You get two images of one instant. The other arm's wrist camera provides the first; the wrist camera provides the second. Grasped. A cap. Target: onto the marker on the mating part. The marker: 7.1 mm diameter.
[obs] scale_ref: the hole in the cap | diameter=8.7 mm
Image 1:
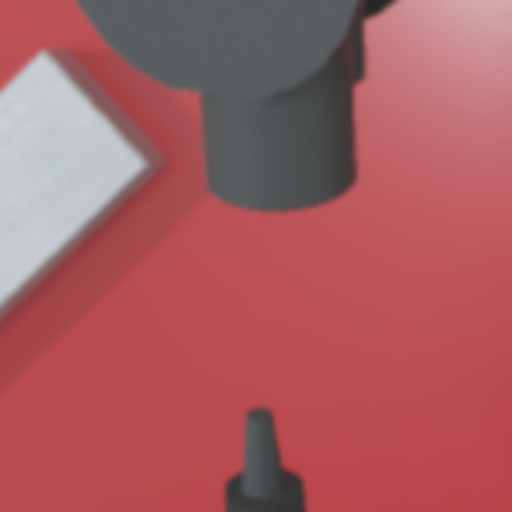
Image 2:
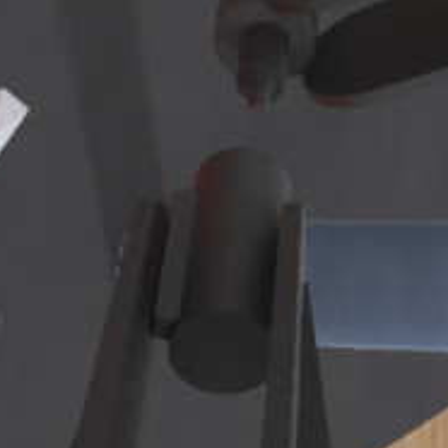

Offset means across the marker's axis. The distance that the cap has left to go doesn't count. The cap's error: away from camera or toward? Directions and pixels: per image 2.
Toward the camera.
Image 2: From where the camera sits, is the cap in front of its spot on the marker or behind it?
in front
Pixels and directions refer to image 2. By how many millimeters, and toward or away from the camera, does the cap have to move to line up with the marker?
3 mm away from the camera.
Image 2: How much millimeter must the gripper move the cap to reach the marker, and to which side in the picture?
1 mm to the right
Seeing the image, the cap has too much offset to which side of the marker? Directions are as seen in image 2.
The left
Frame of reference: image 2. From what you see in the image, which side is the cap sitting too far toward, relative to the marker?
The left
